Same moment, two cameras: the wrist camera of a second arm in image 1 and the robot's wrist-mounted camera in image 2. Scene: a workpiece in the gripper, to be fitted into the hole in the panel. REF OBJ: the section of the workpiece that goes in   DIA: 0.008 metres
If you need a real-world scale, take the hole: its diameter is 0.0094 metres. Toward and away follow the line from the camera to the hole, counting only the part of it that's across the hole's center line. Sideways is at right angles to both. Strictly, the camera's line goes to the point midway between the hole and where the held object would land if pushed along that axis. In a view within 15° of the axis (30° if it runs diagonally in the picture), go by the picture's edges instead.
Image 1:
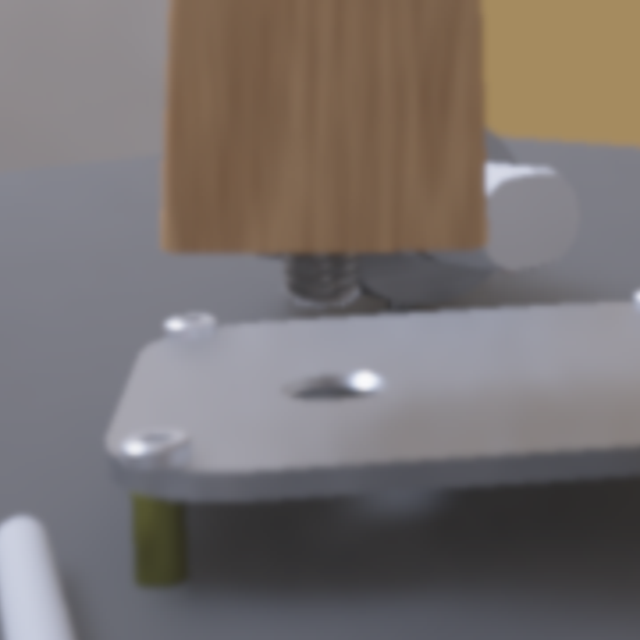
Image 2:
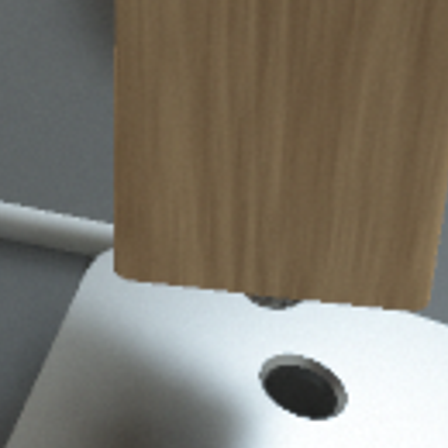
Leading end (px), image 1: (321, 291)
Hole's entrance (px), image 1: (334, 386)
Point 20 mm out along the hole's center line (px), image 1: (326, 196)
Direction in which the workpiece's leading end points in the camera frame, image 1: [-0.02, 0.98, 0.22]
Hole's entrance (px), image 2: (303, 386)
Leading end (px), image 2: (275, 289)
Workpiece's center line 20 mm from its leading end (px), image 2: (289, 129)
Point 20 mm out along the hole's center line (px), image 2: (367, 255)
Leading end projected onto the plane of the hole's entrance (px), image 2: (245, 361)
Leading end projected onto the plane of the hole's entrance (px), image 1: (326, 404)

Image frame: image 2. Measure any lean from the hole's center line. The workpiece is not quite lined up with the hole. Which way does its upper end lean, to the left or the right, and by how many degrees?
To the left, 14°

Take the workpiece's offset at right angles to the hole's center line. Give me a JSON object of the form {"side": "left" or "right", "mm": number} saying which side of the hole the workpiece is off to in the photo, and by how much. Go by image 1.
{"side": "left", "mm": 1}

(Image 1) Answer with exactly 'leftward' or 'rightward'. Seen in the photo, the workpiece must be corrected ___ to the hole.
rightward
